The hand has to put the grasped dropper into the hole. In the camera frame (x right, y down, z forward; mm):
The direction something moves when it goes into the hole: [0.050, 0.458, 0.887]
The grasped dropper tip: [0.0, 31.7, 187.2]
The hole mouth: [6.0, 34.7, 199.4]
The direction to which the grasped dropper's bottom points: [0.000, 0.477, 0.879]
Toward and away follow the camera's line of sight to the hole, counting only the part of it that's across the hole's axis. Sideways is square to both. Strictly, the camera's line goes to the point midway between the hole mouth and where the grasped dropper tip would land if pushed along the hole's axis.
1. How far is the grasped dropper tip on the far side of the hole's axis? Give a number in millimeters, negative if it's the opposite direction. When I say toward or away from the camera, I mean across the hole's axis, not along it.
-2.4
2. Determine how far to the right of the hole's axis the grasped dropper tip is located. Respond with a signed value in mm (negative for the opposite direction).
-5.6
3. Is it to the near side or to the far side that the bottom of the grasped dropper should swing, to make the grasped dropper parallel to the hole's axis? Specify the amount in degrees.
1° to the far side
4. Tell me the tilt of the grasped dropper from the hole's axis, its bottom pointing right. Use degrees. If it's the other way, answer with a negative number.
-3
